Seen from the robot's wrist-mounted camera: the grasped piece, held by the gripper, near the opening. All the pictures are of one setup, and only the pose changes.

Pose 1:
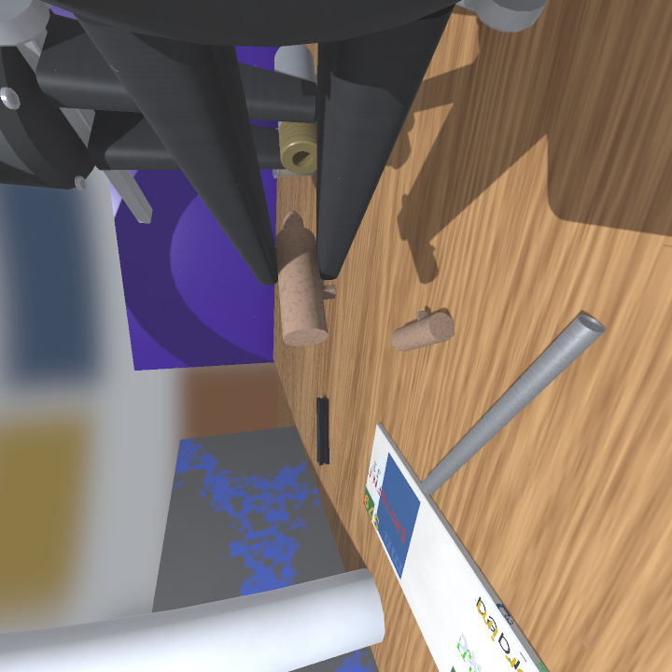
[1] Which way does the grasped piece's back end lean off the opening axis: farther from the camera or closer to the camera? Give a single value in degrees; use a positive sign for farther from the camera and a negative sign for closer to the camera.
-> -8.8
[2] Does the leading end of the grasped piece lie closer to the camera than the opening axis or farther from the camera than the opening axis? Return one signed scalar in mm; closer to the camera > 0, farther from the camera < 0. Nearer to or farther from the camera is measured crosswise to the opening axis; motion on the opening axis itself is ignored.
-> 1
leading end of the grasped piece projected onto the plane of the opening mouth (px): [288, 158]
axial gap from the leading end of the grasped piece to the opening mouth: 22 mm

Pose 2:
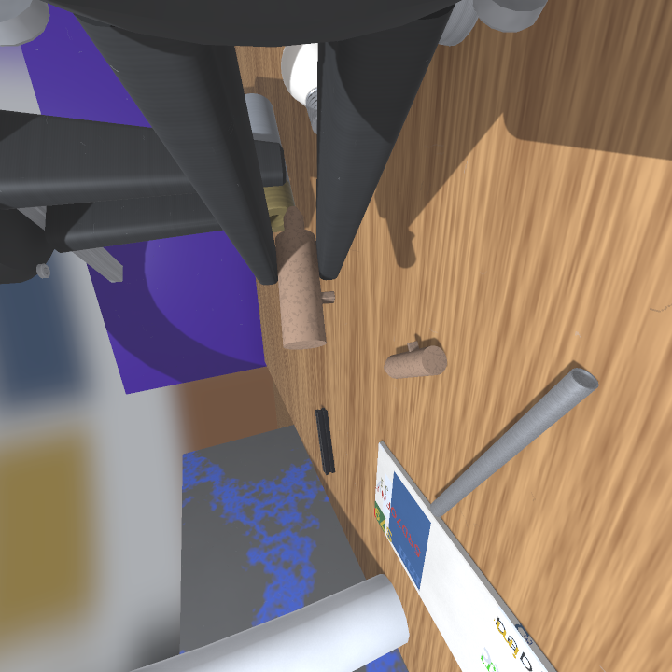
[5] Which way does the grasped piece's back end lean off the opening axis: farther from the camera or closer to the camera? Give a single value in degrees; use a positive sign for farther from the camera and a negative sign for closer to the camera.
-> -1.2
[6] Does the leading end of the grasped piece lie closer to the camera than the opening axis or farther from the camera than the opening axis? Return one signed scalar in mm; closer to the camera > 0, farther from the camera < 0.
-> 6
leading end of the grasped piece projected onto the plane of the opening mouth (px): [292, 208]
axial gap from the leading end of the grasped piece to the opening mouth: 0 mm
